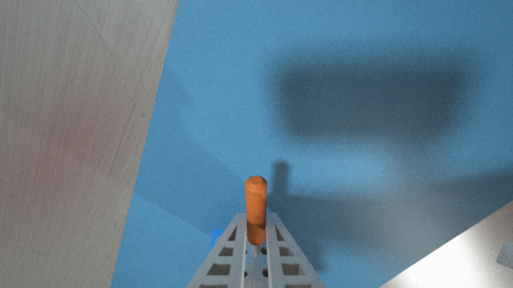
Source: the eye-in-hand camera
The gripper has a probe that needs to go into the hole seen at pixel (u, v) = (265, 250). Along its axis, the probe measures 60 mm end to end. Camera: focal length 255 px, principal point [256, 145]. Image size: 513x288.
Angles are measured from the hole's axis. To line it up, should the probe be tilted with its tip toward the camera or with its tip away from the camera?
Tilt it 4° with its tip toward the camera.

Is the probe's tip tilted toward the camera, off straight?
No.

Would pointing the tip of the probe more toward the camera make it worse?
No

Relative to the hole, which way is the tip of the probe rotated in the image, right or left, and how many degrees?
Right, 3 degrees

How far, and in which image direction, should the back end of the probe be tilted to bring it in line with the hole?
3° to the right

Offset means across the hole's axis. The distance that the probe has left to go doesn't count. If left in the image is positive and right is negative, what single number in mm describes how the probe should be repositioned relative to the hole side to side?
-4.2 mm

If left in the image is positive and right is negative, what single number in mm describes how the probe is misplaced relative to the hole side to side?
+4.2 mm

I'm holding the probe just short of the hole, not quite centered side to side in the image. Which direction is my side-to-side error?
Leftward.

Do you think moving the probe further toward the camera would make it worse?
Yes

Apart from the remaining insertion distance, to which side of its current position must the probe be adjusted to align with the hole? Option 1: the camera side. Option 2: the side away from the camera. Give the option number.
2
